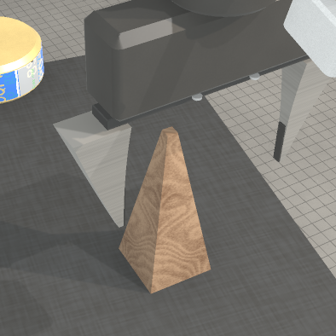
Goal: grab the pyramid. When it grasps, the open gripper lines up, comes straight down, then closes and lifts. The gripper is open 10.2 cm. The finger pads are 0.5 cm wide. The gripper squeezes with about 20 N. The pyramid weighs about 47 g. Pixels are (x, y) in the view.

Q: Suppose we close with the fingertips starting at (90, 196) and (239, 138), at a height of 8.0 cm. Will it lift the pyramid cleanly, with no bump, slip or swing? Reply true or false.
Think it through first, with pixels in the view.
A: Way in: clear.
The fingers overlap it by 2.4 cm from their tips.
Width at the pads: 1.4 cm
Once gripped, the pads press on it about 10° from head-on.
Weight: about 47 g
Center of mass: (165, 225), 0.1 cm horizontally from the middle of where it's gripped
The pads can hold that.
Answer: true
